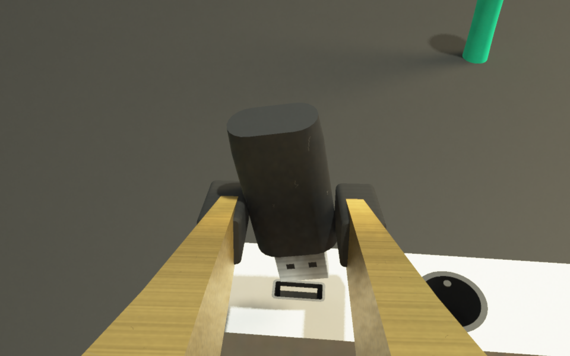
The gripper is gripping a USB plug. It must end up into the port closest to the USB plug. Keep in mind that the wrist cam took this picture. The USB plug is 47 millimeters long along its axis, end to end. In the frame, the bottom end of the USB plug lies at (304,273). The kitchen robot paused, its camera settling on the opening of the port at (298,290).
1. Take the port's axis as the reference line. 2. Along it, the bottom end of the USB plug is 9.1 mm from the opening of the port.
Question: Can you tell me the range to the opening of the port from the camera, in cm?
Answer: 15.2 cm
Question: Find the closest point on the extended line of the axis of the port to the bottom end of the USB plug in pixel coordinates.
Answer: (299,268)
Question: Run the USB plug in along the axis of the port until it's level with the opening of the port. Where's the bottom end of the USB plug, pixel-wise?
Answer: (303,295)
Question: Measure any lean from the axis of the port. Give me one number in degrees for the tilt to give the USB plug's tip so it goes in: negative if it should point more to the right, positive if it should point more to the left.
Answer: +10°
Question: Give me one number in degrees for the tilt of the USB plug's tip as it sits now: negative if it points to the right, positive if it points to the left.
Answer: -10°
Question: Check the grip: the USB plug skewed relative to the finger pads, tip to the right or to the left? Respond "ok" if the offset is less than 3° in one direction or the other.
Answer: Right
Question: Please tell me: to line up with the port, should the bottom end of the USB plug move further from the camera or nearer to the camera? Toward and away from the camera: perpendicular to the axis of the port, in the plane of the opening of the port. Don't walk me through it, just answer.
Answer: Further
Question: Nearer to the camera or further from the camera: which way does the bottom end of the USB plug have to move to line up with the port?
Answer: Further
